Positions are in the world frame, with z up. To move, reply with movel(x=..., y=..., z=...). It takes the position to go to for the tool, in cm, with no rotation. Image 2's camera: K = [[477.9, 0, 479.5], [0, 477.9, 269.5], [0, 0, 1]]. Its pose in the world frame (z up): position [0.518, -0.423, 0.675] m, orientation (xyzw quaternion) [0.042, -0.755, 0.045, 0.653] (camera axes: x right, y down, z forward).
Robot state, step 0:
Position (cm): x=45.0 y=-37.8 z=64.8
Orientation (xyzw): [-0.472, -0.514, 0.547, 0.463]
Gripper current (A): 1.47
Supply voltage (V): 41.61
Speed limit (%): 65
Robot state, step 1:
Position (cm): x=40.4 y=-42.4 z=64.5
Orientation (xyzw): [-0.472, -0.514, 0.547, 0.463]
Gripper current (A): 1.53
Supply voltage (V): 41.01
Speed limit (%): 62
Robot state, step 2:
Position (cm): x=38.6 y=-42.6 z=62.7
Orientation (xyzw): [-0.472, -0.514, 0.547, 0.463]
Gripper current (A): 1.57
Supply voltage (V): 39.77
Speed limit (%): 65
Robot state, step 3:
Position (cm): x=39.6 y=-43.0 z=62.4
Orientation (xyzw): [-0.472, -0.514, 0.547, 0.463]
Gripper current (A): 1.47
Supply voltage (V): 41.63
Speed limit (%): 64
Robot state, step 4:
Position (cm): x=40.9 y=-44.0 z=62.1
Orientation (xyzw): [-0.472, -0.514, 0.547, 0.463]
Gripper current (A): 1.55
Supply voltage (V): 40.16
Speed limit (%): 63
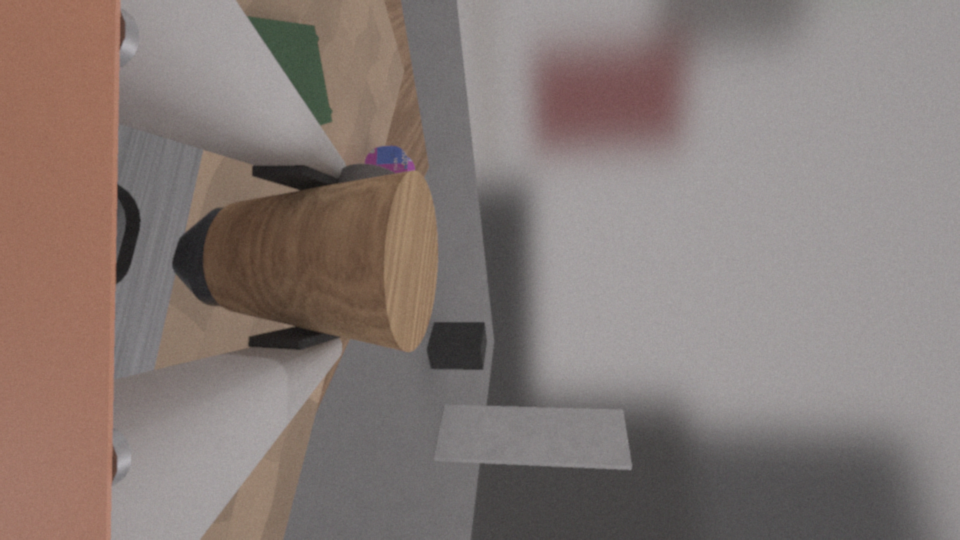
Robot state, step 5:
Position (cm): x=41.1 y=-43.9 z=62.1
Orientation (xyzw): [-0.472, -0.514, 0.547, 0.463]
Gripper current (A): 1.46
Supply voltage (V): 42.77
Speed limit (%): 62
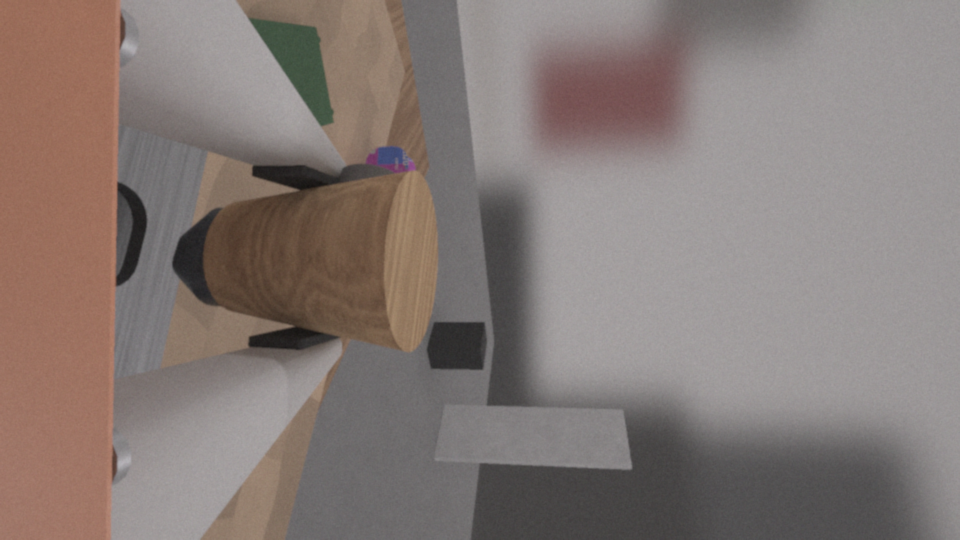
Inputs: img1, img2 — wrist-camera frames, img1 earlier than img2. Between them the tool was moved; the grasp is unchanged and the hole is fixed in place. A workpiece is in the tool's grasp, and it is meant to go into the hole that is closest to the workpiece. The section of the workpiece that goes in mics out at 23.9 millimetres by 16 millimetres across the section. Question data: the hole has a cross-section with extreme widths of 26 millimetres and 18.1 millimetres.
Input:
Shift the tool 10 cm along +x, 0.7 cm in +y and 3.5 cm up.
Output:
movel(x=51.1, y=-43.2, z=65.6)

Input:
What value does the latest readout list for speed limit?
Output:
62%
